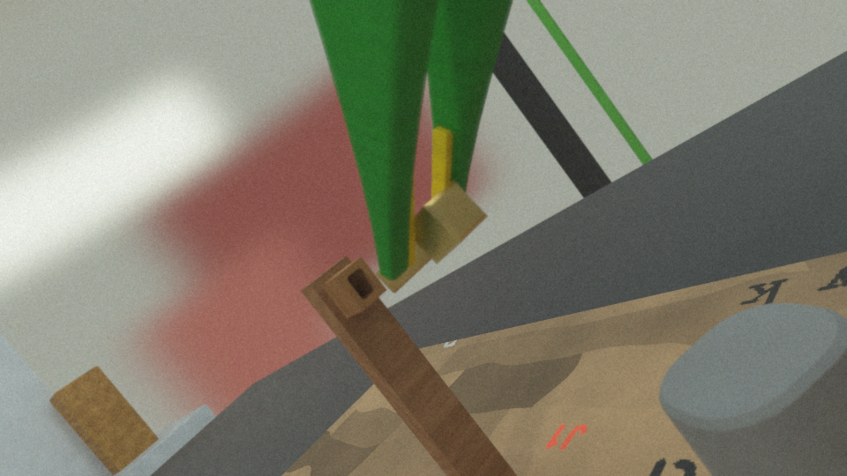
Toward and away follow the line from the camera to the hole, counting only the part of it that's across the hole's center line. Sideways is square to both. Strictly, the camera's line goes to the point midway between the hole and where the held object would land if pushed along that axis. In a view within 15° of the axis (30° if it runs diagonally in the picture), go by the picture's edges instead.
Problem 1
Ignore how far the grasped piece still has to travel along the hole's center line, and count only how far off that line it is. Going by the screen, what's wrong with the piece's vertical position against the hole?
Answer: It's low

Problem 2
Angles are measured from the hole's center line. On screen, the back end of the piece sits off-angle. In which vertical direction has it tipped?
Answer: Up

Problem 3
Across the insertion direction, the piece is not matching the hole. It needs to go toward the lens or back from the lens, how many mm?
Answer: Toward the lens, 3 mm.
